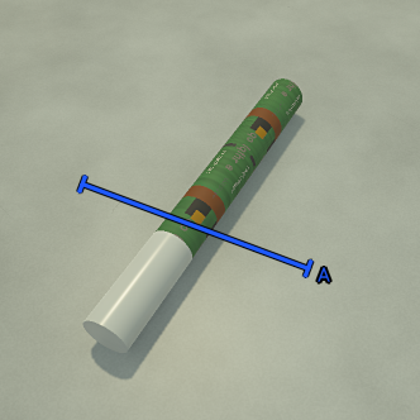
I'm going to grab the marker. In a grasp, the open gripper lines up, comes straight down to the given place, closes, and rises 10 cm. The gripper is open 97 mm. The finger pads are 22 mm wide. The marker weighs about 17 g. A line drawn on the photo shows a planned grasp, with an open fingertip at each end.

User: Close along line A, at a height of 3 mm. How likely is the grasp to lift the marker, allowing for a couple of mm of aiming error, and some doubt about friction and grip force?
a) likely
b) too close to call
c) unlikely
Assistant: a
